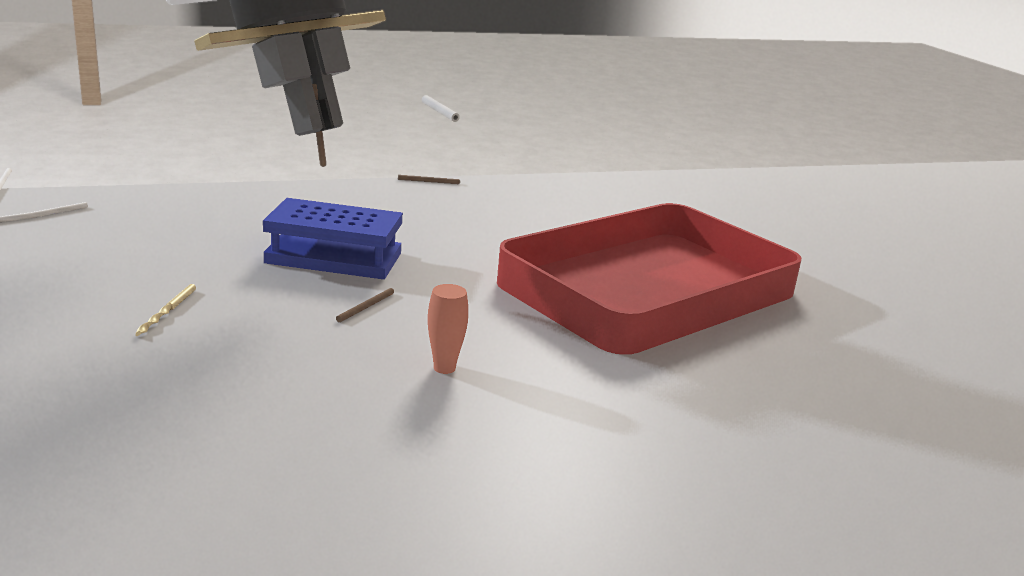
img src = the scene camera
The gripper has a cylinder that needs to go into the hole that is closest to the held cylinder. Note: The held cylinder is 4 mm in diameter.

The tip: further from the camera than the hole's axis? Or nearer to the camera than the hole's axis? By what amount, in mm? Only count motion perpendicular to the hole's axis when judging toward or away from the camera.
1 mm nearer
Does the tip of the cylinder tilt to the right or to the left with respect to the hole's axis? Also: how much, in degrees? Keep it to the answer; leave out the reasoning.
7 degrees right
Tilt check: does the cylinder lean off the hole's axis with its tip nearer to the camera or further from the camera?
nearer
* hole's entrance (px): (323, 219)
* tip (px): (323, 166)
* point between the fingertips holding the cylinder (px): (319, 131)
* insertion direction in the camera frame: [-0.09, 0.90, 0.42]
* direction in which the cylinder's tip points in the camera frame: [0.05, 0.93, 0.36]
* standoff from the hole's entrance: 34 mm
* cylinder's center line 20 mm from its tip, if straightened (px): (323, 134)
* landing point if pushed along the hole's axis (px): (323, 220)
